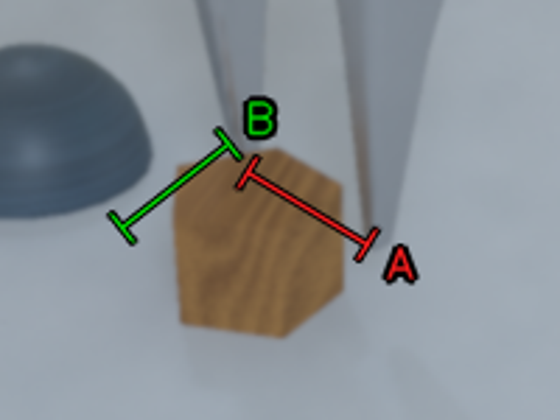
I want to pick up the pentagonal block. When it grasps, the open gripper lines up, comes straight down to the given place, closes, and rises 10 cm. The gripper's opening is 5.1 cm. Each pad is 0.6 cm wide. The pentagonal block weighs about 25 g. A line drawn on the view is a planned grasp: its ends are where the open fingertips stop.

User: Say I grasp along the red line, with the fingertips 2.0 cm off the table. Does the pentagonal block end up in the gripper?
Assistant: Yes
